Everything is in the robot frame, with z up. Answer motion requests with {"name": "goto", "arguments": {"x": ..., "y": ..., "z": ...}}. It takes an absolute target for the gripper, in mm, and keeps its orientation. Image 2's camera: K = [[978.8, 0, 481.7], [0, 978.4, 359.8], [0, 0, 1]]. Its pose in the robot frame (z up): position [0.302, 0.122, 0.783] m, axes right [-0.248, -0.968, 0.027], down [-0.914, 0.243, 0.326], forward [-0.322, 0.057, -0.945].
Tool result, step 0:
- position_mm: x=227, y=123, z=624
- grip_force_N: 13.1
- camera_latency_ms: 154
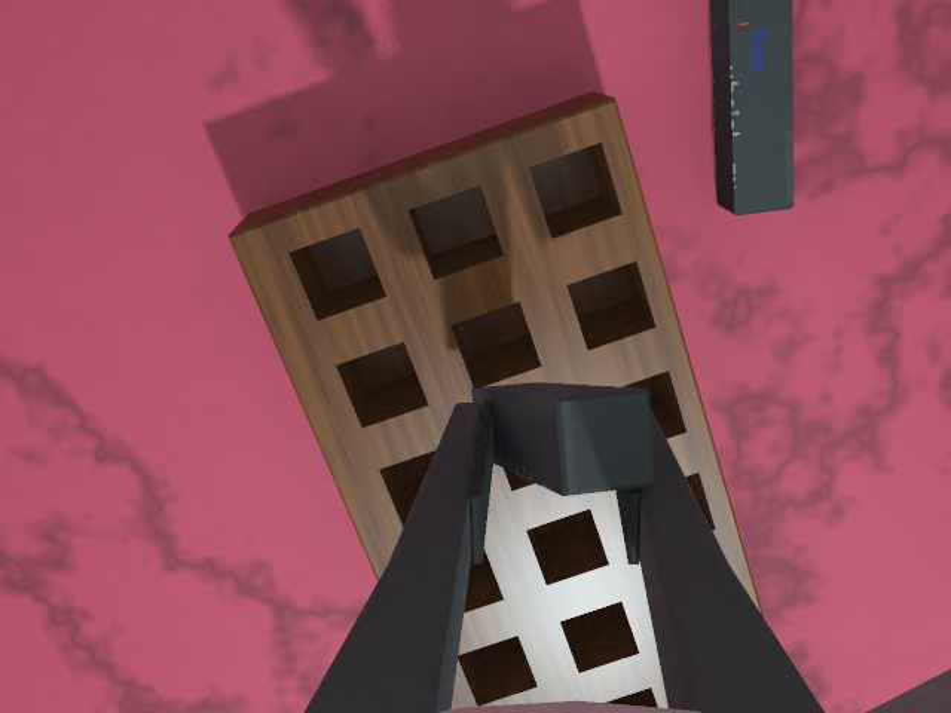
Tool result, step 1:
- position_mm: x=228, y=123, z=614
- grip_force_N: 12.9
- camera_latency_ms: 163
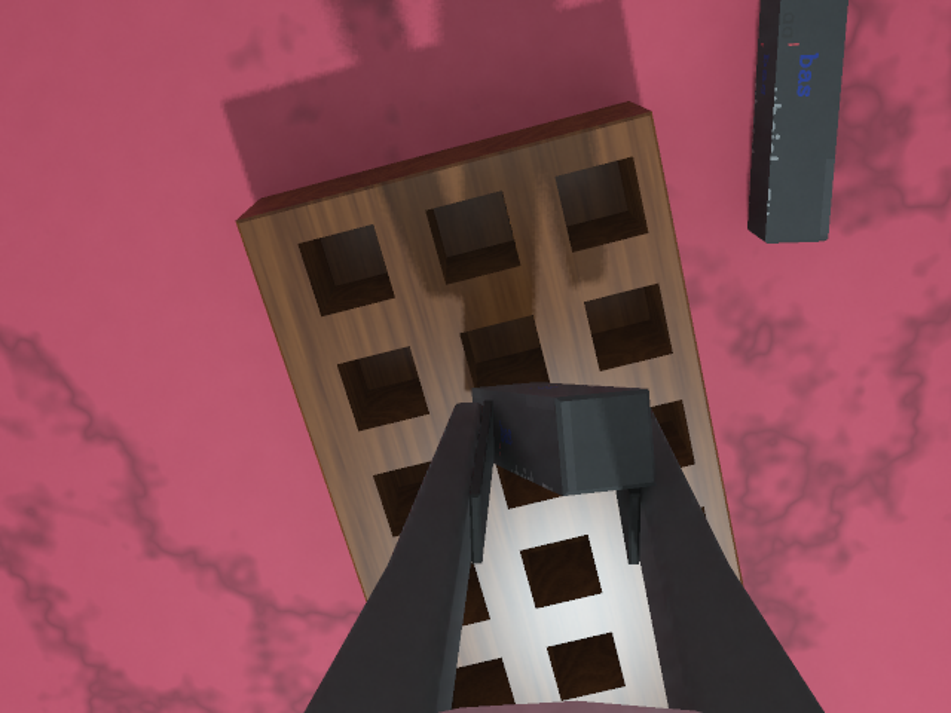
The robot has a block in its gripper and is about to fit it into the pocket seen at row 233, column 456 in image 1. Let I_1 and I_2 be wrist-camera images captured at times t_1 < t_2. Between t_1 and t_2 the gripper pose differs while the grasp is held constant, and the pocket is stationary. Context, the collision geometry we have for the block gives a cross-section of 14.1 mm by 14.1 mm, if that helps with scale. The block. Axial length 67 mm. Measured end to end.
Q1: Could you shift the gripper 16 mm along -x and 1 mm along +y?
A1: {"name": "goto", "arguments": {"x": 212, "y": 124, "z": 614}}

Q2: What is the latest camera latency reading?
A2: 163 ms

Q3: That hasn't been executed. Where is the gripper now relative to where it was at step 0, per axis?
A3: x=1, y=0, z=-10
